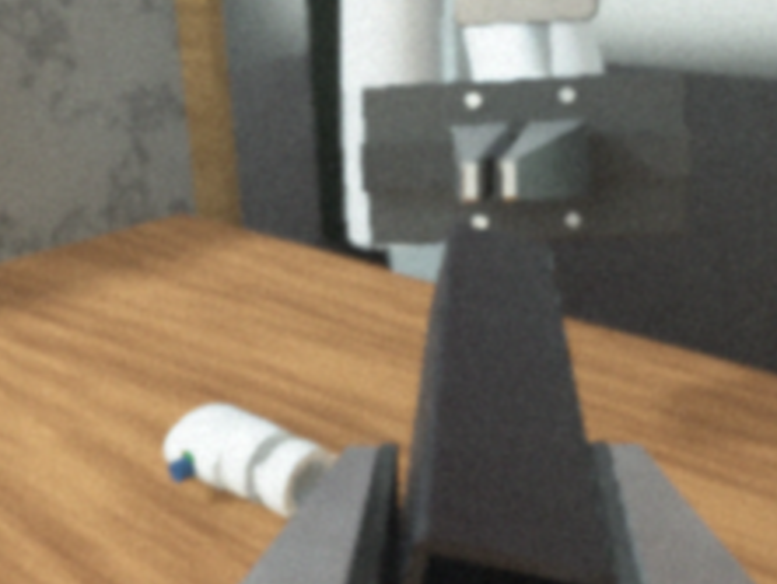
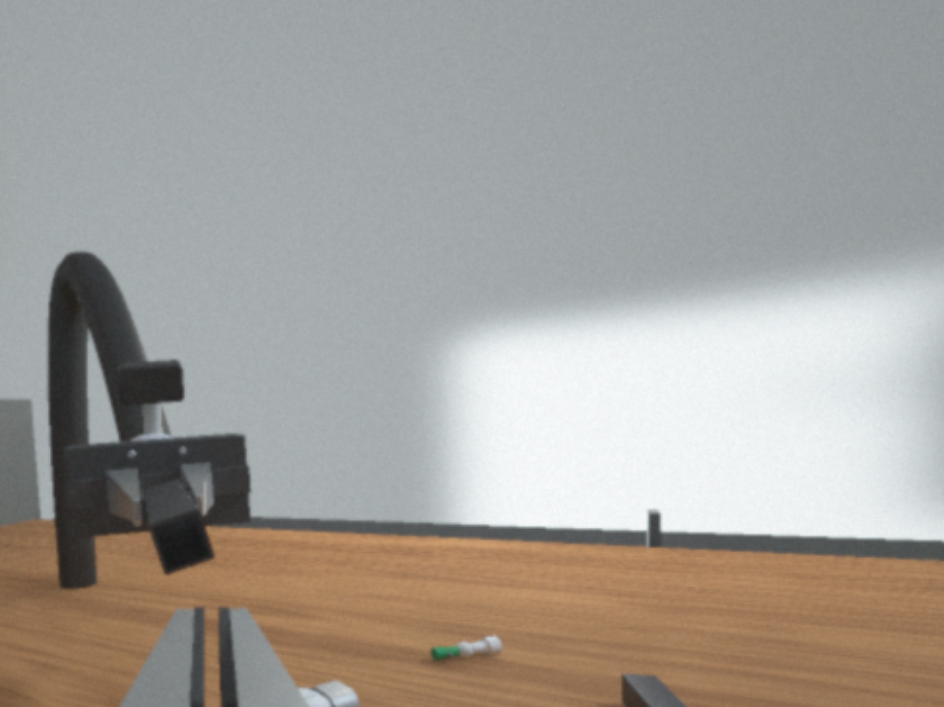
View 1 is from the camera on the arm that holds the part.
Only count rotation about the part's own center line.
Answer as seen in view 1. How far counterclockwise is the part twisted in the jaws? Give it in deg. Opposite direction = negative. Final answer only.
-14
